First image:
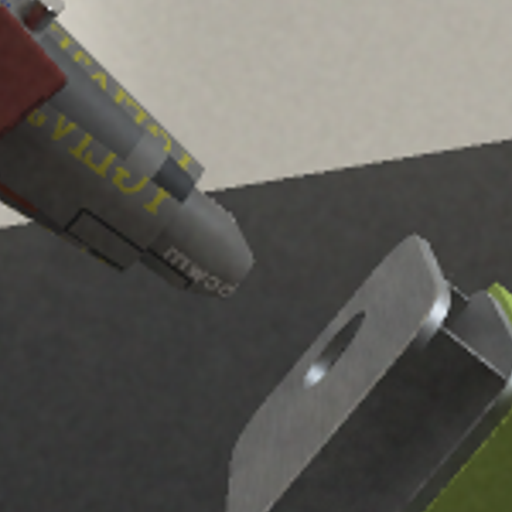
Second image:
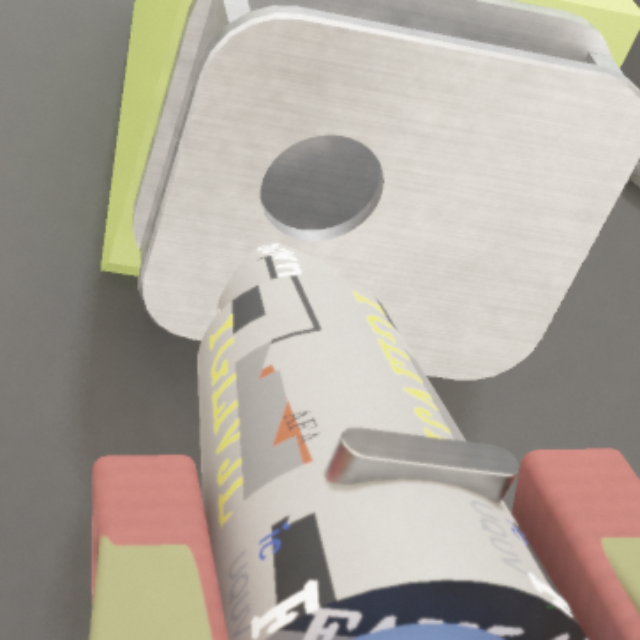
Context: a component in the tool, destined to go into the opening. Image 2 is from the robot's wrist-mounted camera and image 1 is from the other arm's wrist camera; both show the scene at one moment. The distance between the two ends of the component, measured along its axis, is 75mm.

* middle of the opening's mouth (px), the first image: (333, 350)
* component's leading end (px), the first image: (238, 279)
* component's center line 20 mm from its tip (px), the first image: (130, 195)
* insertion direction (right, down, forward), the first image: [0.74, 0.60, 0.31]
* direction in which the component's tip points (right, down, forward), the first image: [0.73, 0.59, 0.35]
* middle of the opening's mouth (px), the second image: (321, 189)
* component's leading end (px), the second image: (270, 272)
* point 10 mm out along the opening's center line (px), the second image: (335, 236)
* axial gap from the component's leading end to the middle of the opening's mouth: 17 mm
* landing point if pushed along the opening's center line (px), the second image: (252, 191)
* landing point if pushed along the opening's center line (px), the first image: (324, 346)
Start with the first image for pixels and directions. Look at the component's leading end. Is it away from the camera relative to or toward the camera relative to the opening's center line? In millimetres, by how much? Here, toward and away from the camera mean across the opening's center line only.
8 mm away
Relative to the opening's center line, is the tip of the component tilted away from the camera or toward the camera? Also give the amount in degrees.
3° away
